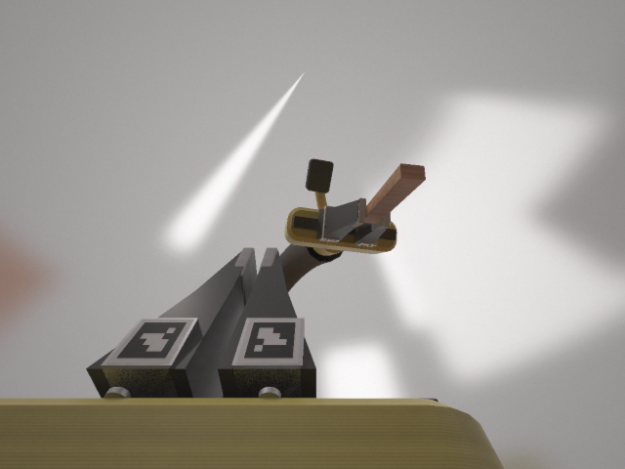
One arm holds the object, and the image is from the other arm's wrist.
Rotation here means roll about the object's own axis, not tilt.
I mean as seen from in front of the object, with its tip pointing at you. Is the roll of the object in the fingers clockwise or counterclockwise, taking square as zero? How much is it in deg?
2° counterclockwise
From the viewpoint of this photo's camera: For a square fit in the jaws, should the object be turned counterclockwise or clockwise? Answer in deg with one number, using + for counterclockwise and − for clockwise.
-2
